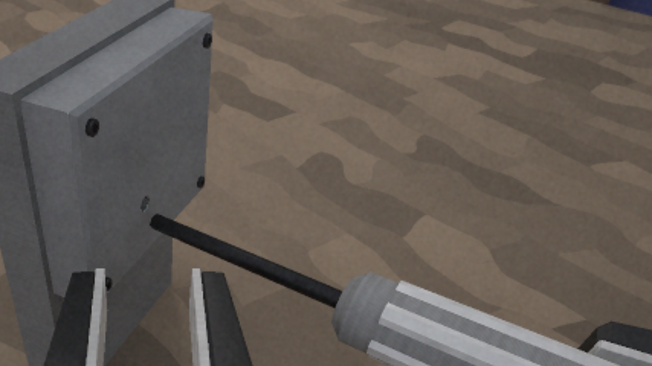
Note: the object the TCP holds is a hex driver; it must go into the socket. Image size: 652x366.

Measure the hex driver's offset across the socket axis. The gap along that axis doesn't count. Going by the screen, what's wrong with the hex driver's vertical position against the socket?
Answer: It's low
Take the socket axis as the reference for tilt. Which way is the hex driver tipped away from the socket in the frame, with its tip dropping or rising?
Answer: rising
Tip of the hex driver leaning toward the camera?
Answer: No
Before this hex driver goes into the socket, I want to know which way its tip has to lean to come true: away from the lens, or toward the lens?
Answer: Toward the lens
